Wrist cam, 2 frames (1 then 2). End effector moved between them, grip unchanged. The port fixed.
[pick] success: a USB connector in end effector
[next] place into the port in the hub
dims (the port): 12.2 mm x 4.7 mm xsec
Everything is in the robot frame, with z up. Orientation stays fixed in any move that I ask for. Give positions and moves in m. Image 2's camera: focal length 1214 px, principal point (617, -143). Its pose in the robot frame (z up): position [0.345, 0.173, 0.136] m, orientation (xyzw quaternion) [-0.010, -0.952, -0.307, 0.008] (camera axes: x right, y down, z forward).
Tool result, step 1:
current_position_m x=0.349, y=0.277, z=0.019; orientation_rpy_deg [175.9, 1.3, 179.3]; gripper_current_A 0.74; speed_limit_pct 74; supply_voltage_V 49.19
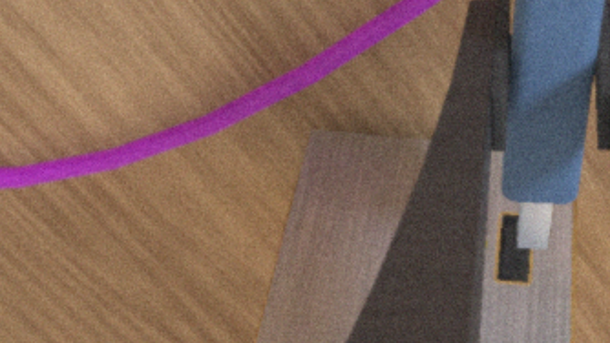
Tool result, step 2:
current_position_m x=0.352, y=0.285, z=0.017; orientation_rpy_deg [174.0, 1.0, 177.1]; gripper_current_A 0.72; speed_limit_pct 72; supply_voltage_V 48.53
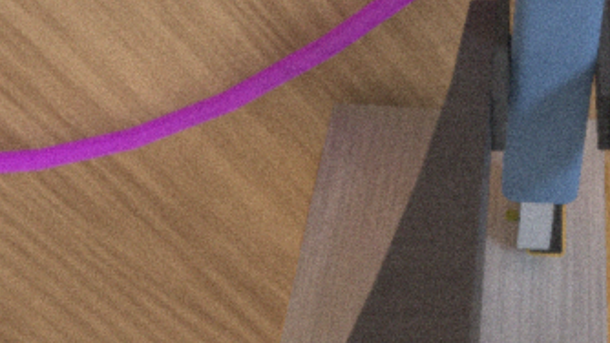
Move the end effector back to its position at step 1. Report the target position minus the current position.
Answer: x=-0.003, y=-0.008, z=0.002
